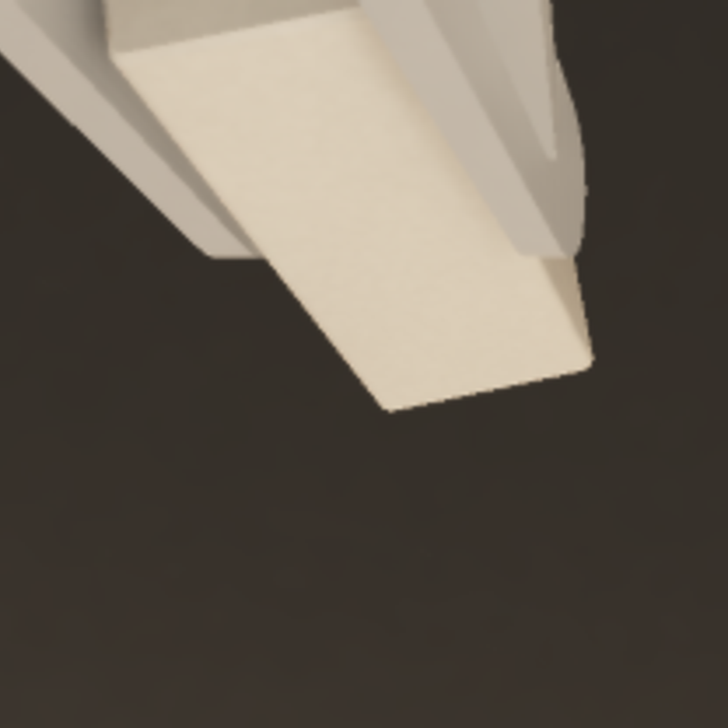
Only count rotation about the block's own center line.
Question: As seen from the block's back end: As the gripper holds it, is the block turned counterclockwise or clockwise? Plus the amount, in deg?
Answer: 13° counterclockwise
